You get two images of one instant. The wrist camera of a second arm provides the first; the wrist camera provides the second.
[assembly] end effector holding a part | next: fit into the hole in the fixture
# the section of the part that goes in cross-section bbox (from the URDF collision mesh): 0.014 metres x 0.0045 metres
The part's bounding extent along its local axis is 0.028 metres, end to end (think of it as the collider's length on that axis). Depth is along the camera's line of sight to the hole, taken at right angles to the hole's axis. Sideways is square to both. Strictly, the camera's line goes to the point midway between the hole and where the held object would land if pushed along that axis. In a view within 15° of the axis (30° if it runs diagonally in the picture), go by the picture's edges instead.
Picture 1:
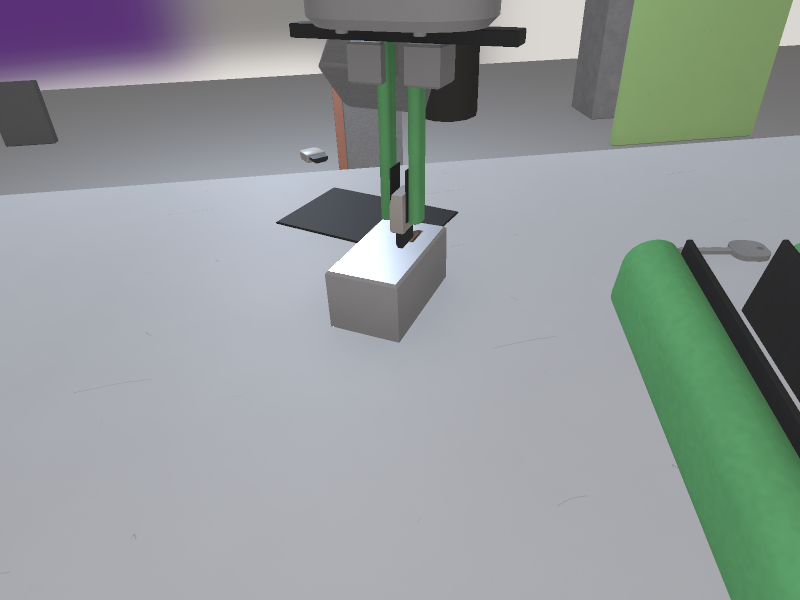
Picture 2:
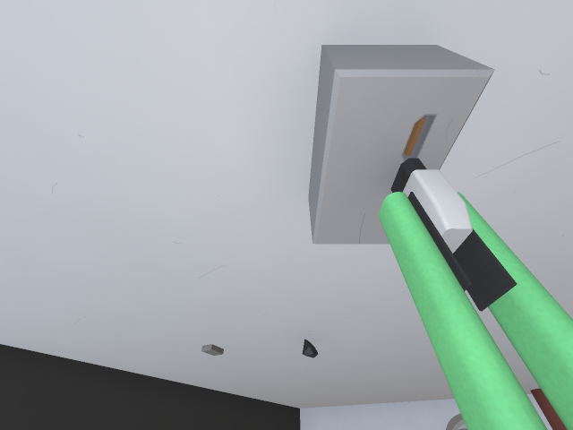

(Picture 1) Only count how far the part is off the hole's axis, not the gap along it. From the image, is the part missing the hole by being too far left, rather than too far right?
Yes
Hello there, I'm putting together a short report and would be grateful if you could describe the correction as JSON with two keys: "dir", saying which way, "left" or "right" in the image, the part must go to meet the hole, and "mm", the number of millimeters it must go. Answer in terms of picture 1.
{"dir": "right", "mm": 5.2}
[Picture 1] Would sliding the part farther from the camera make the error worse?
No
